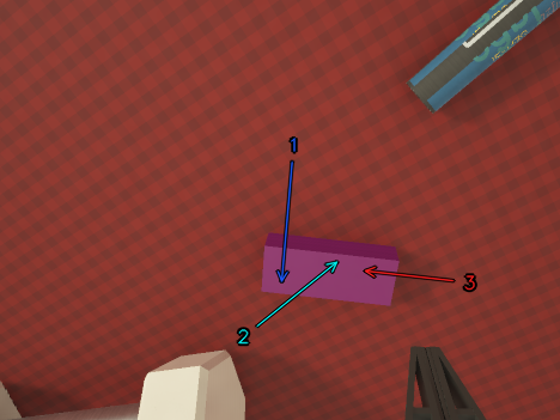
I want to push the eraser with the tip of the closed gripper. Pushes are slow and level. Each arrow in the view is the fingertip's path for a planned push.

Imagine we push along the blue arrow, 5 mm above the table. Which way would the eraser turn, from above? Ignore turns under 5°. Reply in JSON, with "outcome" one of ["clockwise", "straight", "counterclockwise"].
{"outcome": "counterclockwise"}
